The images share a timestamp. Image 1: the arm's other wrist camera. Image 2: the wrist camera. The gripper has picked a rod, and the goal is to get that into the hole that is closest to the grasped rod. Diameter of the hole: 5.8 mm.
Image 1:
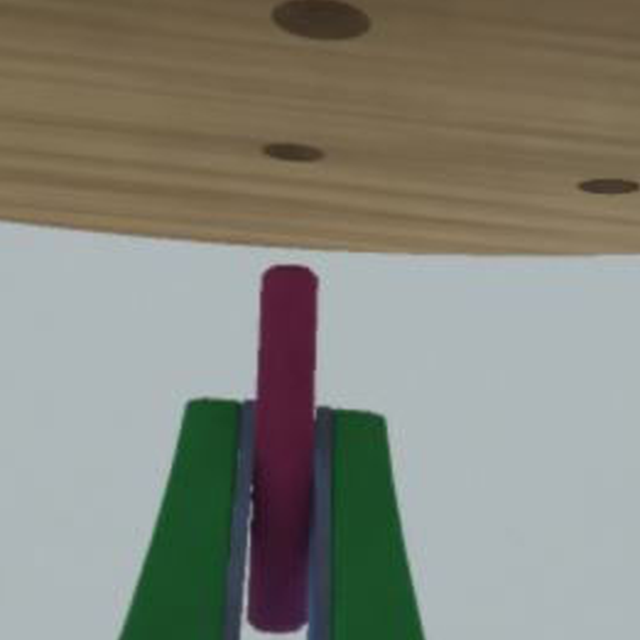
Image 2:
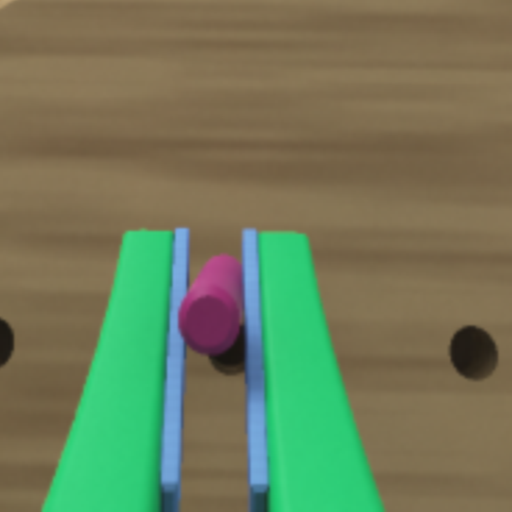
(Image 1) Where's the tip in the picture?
(290, 269)
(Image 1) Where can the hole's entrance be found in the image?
(292, 152)
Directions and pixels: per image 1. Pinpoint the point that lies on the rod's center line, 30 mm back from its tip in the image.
(278, 592)
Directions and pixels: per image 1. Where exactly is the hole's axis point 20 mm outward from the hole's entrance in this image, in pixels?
(272, 375)
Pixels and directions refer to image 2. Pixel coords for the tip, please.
(223, 280)
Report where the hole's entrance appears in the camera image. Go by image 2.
(231, 348)
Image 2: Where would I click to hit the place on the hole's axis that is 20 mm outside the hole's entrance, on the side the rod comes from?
(233, 363)
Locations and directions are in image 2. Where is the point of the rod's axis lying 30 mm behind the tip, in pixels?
(210, 315)
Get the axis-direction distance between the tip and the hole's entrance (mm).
9.4 mm
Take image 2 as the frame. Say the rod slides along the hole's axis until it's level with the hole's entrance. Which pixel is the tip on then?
(223, 278)
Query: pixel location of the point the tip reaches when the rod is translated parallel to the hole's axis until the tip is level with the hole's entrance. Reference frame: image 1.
(298, 174)
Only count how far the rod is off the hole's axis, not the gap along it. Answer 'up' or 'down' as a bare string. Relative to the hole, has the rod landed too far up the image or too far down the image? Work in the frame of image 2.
up
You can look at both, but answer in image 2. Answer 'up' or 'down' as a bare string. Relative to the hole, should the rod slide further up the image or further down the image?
down
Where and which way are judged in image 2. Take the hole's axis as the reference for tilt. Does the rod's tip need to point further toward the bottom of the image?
Yes
